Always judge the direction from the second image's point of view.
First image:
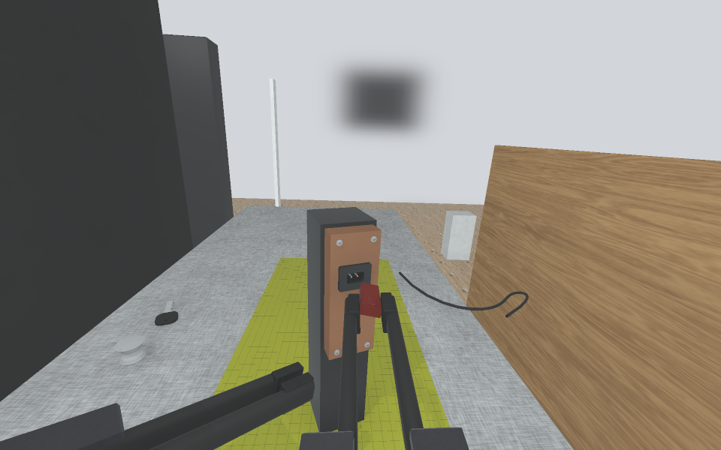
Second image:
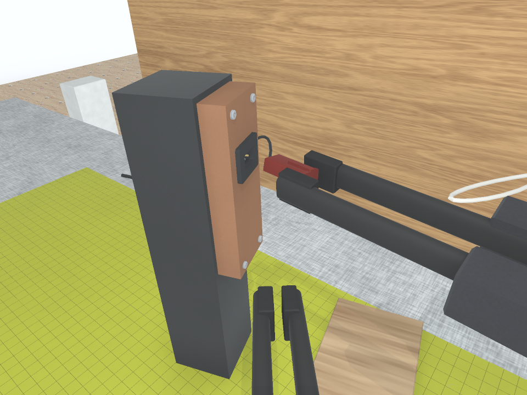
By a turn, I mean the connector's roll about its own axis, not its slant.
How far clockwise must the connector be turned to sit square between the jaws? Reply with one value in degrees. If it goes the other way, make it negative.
-15
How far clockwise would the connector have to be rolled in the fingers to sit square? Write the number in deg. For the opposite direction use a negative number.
-15
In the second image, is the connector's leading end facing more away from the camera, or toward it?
away
